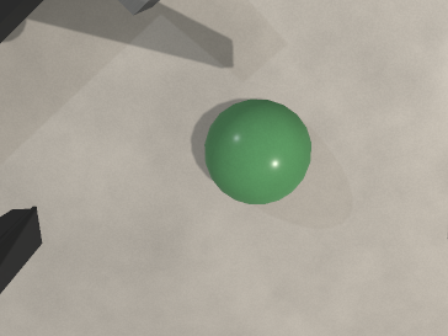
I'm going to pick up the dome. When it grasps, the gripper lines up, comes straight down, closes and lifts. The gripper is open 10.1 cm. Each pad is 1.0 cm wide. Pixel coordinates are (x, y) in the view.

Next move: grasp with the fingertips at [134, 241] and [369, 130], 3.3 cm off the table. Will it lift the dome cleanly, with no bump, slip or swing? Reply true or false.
false
